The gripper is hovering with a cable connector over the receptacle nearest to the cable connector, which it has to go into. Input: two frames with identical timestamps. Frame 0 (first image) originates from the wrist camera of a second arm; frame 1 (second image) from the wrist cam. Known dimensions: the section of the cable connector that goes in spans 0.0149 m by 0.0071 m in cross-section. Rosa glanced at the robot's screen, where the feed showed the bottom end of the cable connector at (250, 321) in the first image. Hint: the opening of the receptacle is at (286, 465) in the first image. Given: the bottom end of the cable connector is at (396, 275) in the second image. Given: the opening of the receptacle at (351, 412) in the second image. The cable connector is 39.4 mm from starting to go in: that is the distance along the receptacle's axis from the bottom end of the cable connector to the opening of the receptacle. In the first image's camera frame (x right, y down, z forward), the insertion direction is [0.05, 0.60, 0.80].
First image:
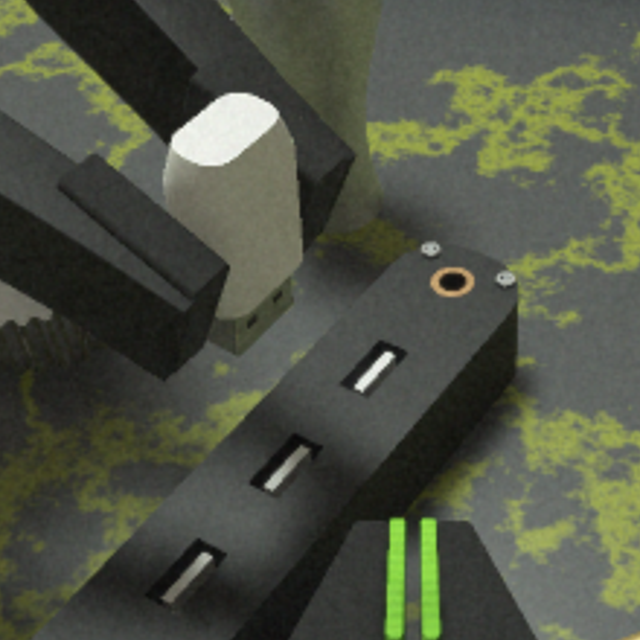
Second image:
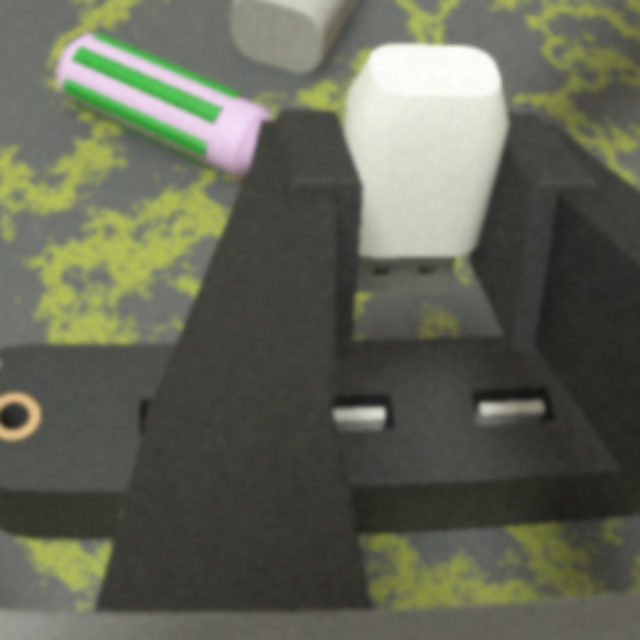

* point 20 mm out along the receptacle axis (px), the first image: (271, 393)
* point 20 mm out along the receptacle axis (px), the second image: (365, 351)
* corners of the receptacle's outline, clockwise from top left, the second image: (307, 395), (391, 393), (395, 428), (310, 431)
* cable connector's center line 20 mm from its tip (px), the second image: (415, 176)
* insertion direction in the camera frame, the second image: [0.00, 0.64, 0.76]
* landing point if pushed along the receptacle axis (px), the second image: (363, 408)
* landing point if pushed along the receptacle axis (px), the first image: (282, 474)
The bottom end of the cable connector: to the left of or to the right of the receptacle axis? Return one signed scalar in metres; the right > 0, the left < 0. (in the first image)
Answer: -0.0011
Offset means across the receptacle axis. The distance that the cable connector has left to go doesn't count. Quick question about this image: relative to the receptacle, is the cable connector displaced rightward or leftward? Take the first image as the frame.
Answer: It's displaced leftward.
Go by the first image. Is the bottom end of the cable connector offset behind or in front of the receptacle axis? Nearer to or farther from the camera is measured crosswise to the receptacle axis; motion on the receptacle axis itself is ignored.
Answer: in front
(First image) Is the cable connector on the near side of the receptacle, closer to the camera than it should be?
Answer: Yes
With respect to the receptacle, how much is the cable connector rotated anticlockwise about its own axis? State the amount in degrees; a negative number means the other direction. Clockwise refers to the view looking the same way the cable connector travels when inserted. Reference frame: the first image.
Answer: -1
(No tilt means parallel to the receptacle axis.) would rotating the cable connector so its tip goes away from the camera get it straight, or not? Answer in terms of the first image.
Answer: no
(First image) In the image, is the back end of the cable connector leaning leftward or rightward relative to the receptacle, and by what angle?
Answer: Rightward, 3°
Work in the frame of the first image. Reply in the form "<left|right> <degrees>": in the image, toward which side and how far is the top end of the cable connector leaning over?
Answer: right 3
